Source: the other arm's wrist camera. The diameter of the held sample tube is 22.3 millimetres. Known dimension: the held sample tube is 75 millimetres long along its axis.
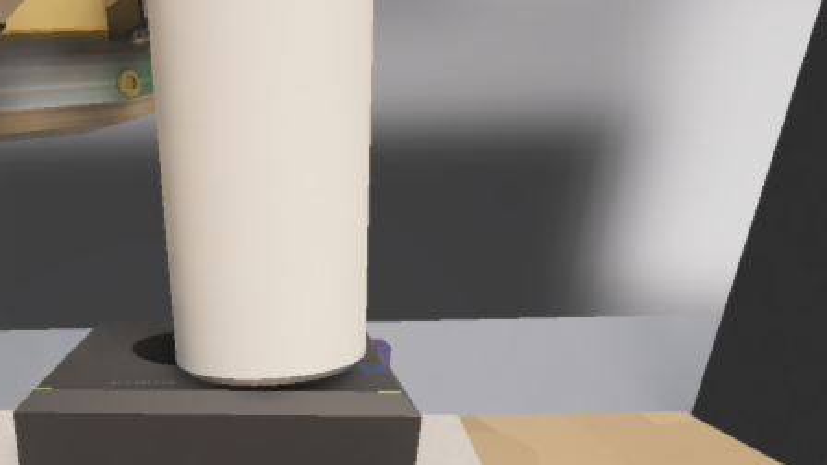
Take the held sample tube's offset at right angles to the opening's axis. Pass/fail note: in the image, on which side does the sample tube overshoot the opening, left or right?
Right
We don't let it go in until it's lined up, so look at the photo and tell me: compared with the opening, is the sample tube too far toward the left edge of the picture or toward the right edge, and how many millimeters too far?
Toward the right edge, 6.9 mm
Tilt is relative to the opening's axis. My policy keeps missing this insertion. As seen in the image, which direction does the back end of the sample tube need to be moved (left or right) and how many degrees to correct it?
Right, 4 degrees
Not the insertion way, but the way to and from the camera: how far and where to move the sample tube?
11.8 mm farther from the camera
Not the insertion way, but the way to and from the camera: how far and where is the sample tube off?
11.8 mm too close to the camera
